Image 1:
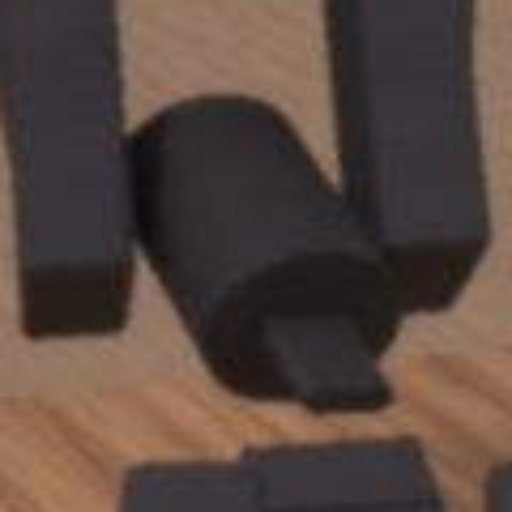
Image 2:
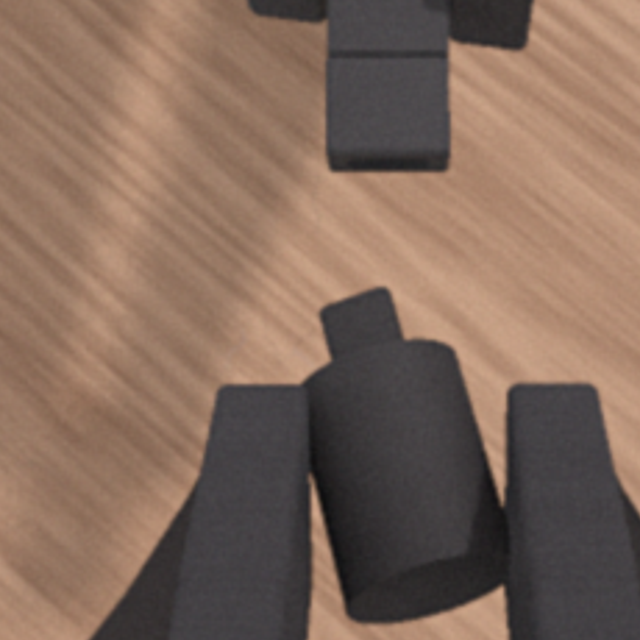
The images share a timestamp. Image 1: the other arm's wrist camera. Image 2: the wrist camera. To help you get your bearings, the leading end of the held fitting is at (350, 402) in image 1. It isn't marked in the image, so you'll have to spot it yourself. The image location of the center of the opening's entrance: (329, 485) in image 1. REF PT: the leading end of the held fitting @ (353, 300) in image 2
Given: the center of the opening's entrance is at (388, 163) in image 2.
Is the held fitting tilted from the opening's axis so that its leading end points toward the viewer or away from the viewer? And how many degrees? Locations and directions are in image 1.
19° away
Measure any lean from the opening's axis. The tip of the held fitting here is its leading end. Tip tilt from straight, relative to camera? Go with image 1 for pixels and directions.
19° away from the camera.
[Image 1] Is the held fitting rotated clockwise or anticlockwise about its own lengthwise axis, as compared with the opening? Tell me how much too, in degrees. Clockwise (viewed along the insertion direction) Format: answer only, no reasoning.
12° anticlockwise
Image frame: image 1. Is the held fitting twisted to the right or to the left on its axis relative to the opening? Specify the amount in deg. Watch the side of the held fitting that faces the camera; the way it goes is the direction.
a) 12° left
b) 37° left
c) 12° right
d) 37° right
c
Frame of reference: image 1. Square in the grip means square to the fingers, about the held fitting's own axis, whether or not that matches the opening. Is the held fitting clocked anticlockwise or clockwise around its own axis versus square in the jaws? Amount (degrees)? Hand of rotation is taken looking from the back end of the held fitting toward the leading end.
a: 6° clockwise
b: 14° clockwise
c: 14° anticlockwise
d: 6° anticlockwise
c
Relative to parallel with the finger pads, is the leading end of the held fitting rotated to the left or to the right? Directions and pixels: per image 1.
Right
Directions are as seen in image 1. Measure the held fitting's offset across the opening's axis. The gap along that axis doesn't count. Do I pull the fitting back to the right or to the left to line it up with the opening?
left
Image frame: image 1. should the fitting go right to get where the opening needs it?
no
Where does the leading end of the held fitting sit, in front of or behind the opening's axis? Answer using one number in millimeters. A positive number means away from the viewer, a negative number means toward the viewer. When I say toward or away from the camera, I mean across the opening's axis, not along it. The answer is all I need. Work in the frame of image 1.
1.4
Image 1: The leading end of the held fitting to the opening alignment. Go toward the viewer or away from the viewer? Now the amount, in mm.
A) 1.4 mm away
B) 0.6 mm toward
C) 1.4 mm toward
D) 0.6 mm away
C
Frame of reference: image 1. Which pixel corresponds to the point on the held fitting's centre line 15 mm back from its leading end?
(269, 271)
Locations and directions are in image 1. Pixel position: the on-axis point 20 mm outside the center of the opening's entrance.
(290, 354)
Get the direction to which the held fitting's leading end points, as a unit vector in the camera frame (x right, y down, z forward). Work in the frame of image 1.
[0.39, 0.55, -0.74]
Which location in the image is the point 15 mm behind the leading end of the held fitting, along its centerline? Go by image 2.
(394, 447)
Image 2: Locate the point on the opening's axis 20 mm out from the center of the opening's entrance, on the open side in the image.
(388, 376)
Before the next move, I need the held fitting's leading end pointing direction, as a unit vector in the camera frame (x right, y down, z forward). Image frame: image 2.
[-0.25, -0.82, 0.51]
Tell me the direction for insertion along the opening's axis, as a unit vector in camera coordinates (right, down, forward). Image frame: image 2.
[0.00, -0.96, 0.28]
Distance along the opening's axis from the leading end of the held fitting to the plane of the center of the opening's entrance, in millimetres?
12.9 mm
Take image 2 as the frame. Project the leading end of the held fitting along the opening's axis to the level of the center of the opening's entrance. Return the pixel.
(354, 165)
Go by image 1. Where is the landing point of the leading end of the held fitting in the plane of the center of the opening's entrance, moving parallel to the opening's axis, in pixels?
(379, 489)
